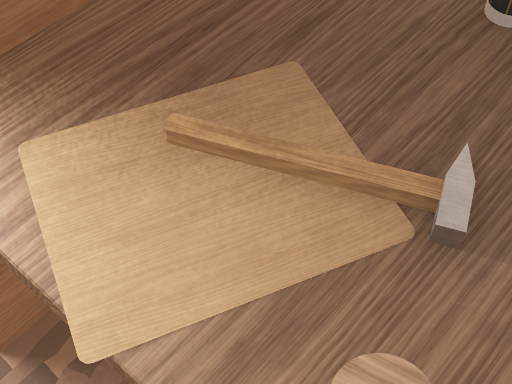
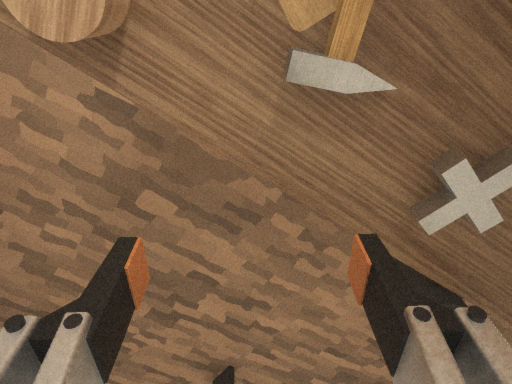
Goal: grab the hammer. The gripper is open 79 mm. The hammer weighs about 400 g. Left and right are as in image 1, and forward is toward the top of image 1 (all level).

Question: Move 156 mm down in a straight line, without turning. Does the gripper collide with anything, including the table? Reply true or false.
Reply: false
